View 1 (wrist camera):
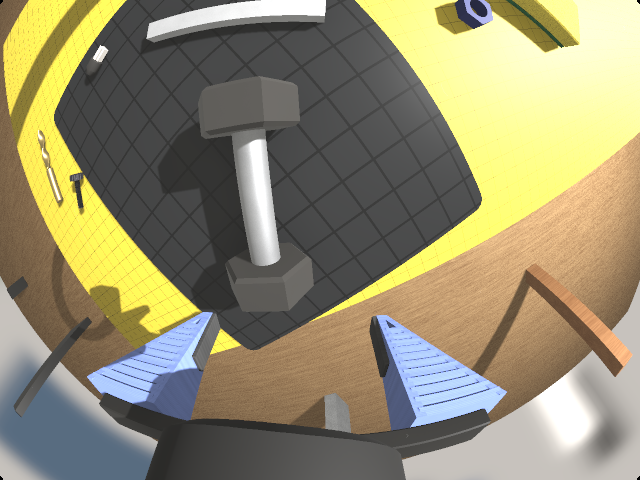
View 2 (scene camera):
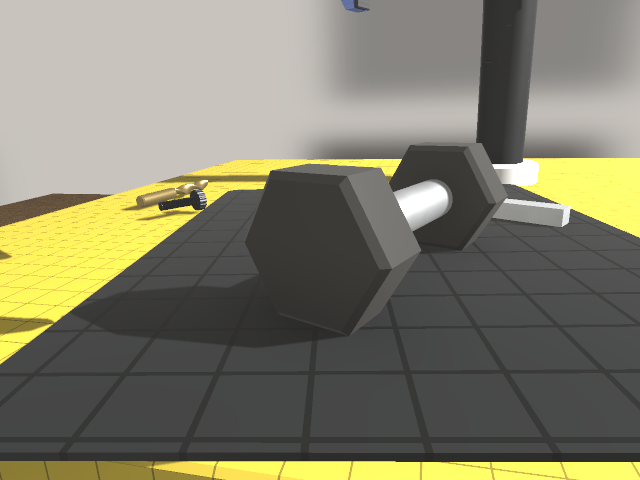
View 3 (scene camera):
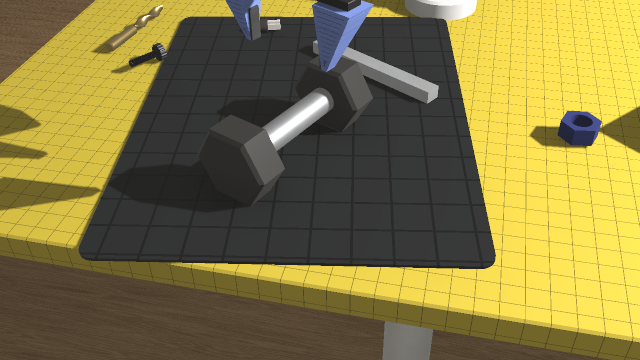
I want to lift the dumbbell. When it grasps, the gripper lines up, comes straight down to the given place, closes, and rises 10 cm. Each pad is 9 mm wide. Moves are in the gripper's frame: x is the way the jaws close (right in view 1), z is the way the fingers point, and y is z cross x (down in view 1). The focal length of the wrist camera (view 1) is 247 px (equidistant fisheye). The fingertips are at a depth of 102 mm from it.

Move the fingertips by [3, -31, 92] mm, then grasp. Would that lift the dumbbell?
No.

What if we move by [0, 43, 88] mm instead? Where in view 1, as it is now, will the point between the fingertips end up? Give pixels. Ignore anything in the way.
[303, 289]

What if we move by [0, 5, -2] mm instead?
[292, 336]
